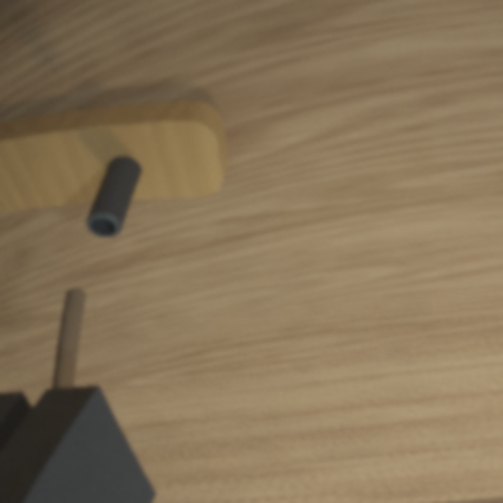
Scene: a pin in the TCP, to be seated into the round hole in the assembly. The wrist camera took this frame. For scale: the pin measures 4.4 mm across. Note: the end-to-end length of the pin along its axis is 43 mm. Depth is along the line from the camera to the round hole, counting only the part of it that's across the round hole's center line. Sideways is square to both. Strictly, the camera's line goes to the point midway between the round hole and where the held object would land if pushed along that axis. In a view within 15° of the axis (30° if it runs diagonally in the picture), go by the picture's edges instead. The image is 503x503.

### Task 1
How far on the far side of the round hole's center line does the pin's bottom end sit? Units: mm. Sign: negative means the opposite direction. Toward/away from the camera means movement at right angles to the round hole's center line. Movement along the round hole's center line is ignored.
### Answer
2.4

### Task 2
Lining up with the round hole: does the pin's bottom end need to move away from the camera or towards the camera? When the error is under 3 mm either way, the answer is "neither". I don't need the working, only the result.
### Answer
neither

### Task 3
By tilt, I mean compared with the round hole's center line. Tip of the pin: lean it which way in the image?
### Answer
Right

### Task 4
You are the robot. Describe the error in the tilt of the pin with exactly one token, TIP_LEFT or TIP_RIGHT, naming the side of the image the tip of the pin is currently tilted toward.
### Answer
TIP_LEFT
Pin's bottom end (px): (76, 291)
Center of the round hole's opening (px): (103, 227)
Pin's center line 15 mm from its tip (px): (65, 360)
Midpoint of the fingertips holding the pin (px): (68, 438)
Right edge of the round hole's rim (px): (115, 230)
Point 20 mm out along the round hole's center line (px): (77, 312)
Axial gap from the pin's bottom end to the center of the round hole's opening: 14.6 mm
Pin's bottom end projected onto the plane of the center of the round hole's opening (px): (95, 232)
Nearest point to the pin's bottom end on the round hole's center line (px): (83, 287)
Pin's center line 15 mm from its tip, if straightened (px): (58, 362)
